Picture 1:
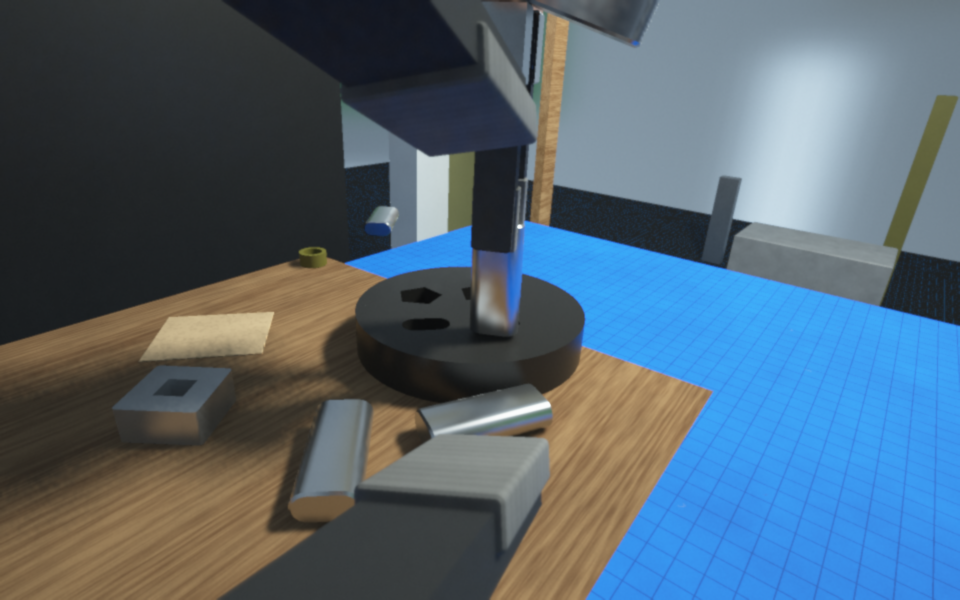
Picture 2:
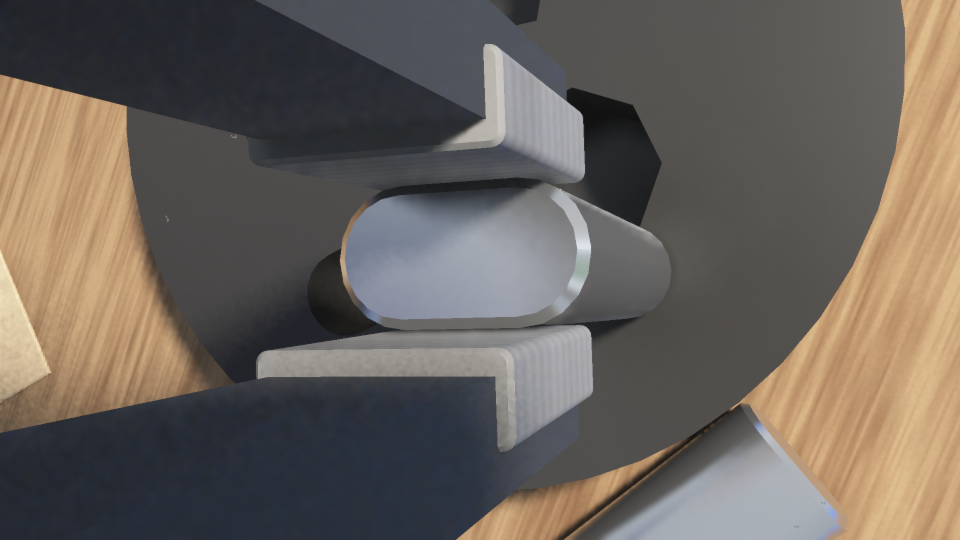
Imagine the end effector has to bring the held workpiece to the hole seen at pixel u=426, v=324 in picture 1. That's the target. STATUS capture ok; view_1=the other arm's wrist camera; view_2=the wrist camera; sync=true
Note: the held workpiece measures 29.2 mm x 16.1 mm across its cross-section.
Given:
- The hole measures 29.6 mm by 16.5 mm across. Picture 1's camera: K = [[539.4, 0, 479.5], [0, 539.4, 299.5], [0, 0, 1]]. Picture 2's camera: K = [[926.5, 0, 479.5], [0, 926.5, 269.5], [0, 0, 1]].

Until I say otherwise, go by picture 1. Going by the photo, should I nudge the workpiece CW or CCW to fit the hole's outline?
Nudge it 24° CCW.

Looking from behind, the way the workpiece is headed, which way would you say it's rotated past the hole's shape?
Clockwise.

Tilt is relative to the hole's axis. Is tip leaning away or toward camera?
toward

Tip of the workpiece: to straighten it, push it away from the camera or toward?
Away

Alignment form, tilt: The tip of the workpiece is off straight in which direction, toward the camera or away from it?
The tip is off straight by 2° toward the camera.

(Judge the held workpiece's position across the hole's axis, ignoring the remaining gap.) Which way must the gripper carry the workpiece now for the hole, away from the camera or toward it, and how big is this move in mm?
Away from the camera, 10.8 mm.

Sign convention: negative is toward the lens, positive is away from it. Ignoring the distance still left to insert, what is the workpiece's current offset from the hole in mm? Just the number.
-10.8

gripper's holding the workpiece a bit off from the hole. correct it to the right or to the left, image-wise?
to the left

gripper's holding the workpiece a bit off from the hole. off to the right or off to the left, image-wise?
to the right
